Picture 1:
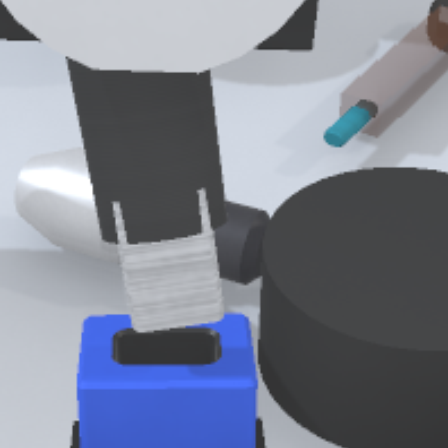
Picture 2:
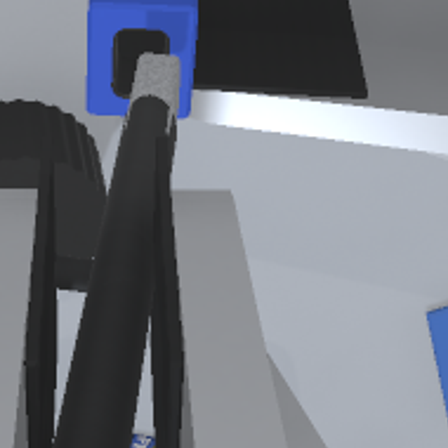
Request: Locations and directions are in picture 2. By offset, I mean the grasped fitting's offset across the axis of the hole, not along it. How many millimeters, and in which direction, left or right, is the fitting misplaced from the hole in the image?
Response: 2 mm, right
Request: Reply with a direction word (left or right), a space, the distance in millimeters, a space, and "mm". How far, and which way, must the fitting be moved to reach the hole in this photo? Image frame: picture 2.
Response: left 2 mm
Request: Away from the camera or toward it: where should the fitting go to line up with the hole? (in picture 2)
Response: Away from it
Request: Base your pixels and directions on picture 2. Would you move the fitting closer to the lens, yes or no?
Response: No
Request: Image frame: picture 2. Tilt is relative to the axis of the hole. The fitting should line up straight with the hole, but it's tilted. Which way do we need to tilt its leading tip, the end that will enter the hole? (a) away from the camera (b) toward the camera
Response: a
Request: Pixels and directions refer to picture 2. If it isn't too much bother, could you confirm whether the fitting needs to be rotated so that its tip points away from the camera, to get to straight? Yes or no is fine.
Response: Yes
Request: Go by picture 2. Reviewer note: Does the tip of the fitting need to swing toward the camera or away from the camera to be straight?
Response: The tip needs to swing 8° away from the camera.
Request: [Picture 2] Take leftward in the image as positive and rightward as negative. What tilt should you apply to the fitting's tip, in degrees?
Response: 6°
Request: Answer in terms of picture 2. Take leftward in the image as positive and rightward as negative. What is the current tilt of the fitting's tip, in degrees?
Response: -6°
